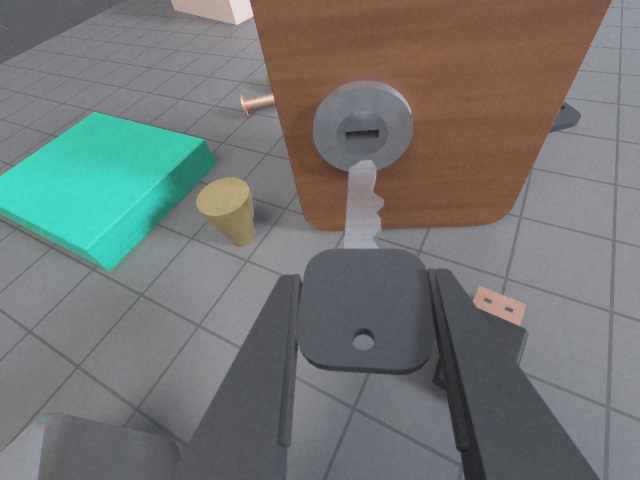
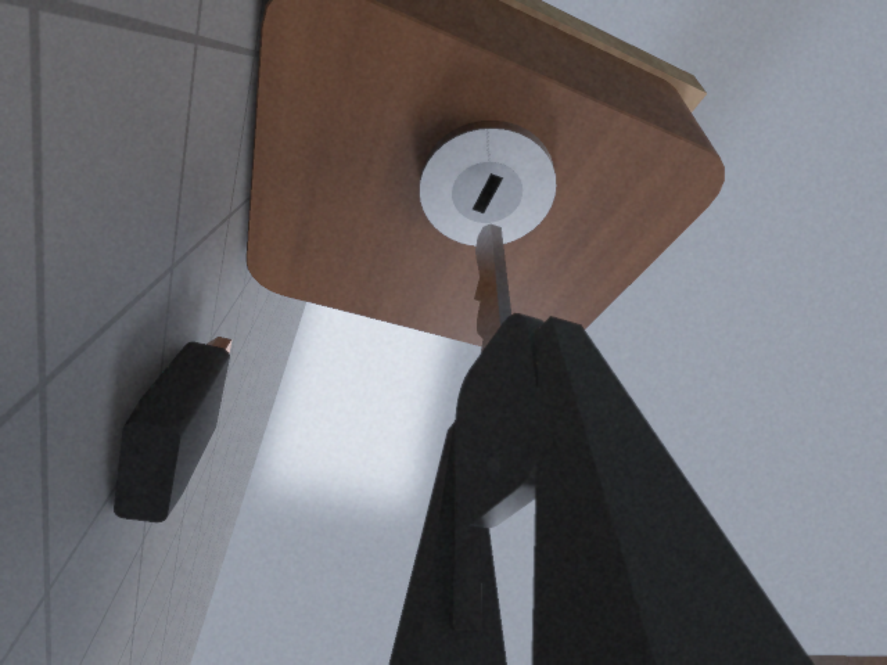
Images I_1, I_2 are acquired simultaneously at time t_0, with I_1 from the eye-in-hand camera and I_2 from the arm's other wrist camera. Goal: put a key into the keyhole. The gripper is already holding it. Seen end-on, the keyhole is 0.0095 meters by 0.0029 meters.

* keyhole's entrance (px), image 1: [362, 134]
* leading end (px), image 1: [366, 163]
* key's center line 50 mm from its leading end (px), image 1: [363, 353]
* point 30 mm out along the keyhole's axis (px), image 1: [364, 213]
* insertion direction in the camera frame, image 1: [0.06, -0.79, 0.60]
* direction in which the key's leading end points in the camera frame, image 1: [0.10, -0.79, 0.60]
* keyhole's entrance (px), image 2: [487, 194]
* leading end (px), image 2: [485, 233]
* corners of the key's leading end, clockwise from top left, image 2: [483, 226], [493, 230], [487, 240], [477, 236]
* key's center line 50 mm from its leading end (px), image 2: [505, 485]
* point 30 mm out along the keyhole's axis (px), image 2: [493, 300]
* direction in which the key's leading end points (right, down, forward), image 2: [0.01, -0.76, 0.65]
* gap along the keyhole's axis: 11.9 mm
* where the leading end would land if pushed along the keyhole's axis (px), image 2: [483, 196]
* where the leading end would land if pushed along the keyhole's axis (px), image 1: [365, 136]
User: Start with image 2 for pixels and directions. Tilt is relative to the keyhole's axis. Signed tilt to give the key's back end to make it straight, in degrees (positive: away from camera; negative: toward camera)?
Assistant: +2°
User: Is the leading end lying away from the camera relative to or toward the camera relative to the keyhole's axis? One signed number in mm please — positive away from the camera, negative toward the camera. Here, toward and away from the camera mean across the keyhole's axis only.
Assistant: 0.6
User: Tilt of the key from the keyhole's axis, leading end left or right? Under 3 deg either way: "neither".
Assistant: neither
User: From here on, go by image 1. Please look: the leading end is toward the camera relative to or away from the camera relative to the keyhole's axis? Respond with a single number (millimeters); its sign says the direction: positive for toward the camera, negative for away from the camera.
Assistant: -0.4
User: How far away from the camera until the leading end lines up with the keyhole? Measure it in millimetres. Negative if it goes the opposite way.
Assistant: -0.4
